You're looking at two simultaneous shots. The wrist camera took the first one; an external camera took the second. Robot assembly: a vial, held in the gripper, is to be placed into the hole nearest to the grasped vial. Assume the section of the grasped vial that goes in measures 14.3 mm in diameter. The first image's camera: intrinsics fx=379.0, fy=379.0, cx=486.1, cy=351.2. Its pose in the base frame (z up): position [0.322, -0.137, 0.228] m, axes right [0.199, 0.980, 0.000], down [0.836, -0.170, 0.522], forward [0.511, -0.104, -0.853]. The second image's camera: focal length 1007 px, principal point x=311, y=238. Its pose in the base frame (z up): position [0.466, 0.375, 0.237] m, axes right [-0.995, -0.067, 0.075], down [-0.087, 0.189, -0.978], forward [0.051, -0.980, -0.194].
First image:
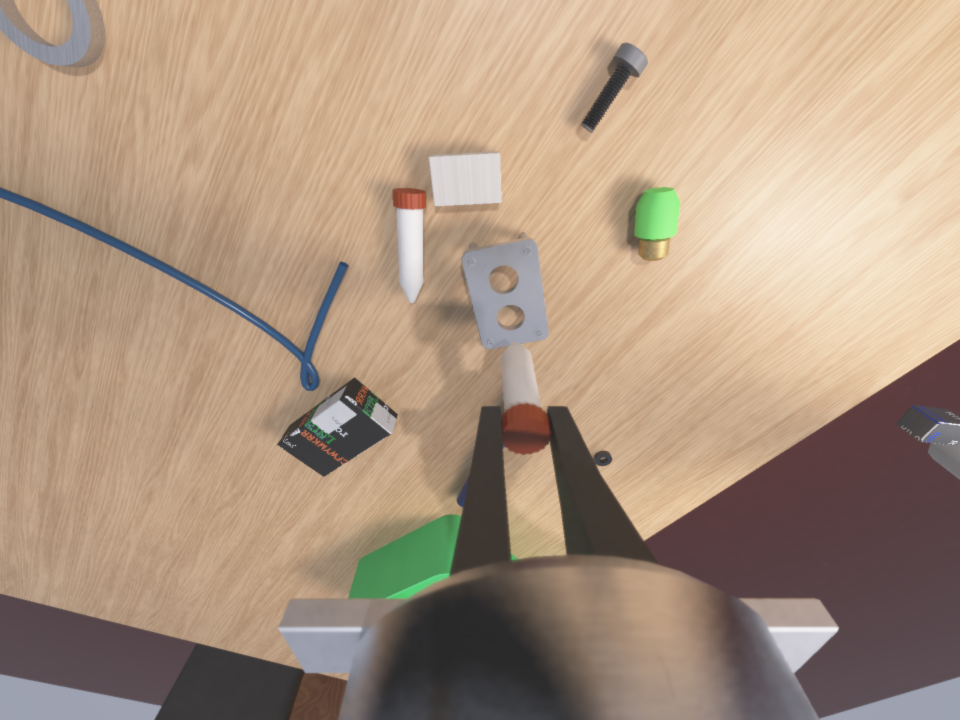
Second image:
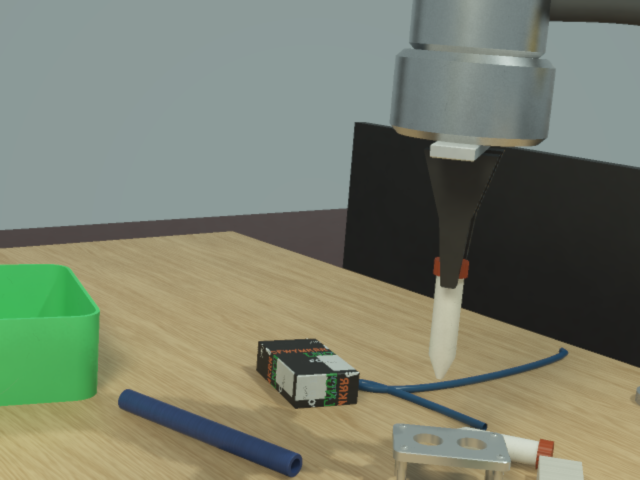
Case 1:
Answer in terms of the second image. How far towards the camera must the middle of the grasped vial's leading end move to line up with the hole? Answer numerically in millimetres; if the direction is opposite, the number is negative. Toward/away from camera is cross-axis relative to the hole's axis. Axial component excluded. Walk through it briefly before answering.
The second image: leading end at x=439, y=378, hole at x=428, y=439
The first image: leading end at x=514, y=344, hole at x=510, y=317
Let g be the gap along the axis, d the offset away from the second image's camera, and s the offset to the right in the second image
s ≈ 2.7 mm
In the second image it looks 32.8 mm out along the axis: 0.93 g + 0.37 d = 32.8
In the first image it looks 0.4 mm across the axis (right is positive): -1.0 d + 0.03 s = 0.4
Solving: g = 35.4 mm, d = -0.3 mm
=> -0.3
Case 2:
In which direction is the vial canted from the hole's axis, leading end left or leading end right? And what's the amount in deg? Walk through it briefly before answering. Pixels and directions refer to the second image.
Leading end at x=439, y=378
30 mm back along its center line: x=445, y=324
If it were straight, that would be at x=445, y=324
The difference has a component of 0.0 px right
At about 1.91 px/mm, that's 0.0 / 1.91 = 0.0 mm
Its back end leans asin(0.0 / 30) = 0° that way
=> 0 degrees
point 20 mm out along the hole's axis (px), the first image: x=512, y=334
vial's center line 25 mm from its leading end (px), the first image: x=518, y=373
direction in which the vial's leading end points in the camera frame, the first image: [0.00, -0.52, 0.85]
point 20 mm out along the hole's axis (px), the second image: x=431, y=404
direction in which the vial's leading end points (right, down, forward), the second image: [-0.08, 0.98, 0.19]
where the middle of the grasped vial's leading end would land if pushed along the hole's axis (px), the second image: x=433, y=440
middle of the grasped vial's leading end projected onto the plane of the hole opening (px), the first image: x=510, y=313
